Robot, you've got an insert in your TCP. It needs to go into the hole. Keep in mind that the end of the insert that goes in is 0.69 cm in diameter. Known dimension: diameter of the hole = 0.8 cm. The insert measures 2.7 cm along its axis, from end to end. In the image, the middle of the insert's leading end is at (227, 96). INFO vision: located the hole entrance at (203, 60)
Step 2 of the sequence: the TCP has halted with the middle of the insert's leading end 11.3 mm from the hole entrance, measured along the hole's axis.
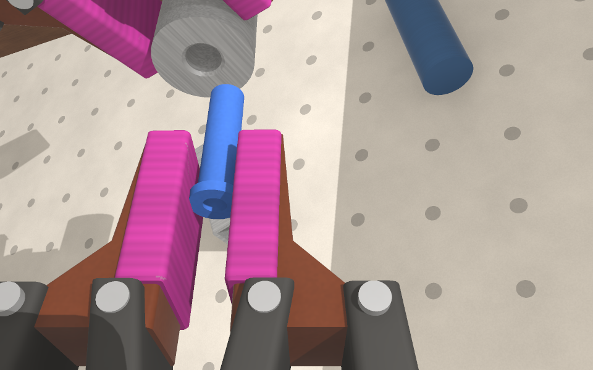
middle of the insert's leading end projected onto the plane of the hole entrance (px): (231, 60)
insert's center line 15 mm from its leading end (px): (221, 152)
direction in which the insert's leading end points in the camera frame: [0.01, -0.80, 0.59]
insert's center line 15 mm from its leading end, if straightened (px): (222, 151)
